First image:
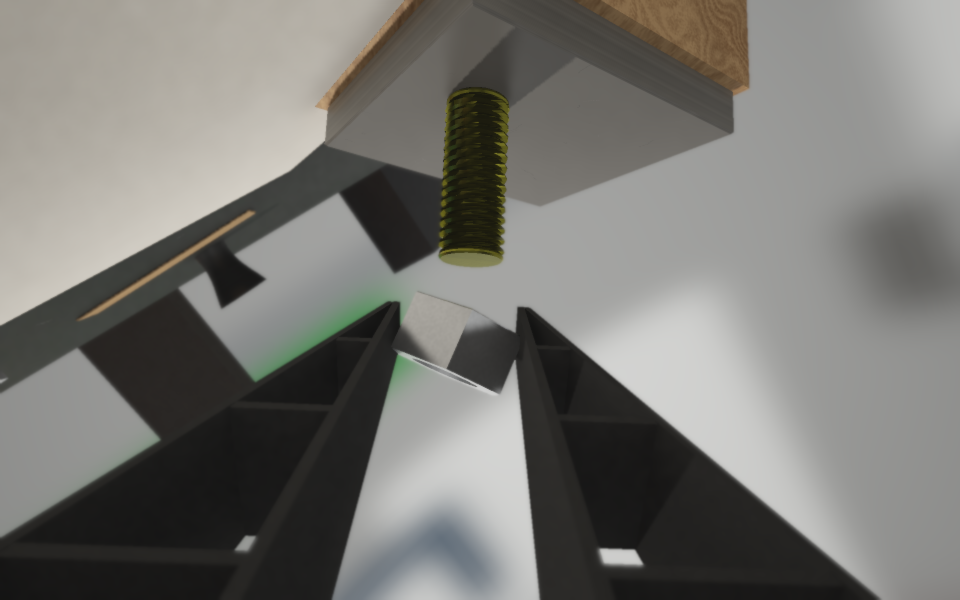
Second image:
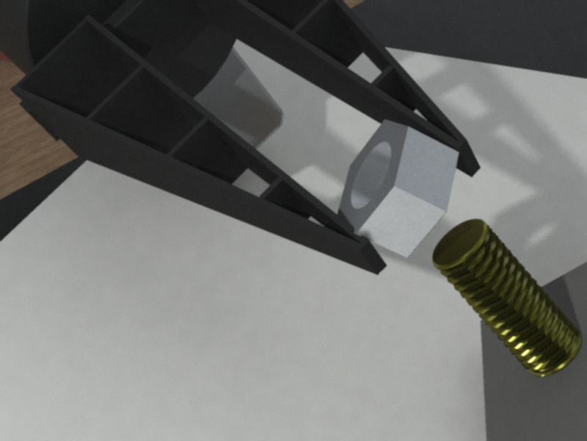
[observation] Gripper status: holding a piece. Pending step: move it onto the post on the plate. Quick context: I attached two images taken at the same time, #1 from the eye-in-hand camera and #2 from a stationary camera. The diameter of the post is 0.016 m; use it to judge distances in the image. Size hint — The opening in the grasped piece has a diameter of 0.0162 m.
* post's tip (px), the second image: (457, 241)
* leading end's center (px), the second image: (421, 199)
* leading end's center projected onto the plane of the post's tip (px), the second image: (457, 241)
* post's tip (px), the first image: (471, 260)
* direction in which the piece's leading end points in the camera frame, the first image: [0.39, -0.90, 0.18]
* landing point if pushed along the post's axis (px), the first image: (471, 260)
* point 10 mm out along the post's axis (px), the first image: (469, 302)

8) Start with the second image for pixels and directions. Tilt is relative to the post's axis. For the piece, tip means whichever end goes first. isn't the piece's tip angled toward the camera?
no

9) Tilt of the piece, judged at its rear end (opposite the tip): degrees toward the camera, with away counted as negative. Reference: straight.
3°

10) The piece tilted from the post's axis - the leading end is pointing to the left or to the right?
right

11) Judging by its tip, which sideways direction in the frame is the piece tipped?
Right
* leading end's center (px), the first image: (468, 318)
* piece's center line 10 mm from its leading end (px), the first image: (451, 358)
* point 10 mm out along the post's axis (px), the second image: (431, 211)
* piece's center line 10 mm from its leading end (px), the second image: (384, 181)

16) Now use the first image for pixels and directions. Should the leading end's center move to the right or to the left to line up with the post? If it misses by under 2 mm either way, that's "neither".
neither
